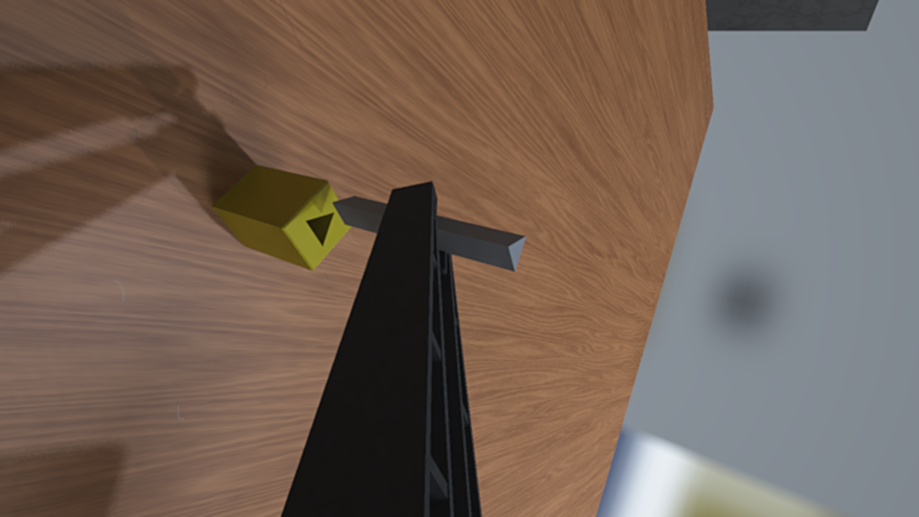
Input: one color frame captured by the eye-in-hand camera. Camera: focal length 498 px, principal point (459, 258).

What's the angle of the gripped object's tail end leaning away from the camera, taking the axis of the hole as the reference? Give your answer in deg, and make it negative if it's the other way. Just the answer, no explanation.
0
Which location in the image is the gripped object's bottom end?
(343, 207)
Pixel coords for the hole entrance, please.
(321, 226)
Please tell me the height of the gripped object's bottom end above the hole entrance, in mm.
6.1 mm
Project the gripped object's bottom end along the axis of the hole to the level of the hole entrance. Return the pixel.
(326, 203)
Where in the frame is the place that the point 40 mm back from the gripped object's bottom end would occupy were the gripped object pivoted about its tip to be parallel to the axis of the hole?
(487, 244)
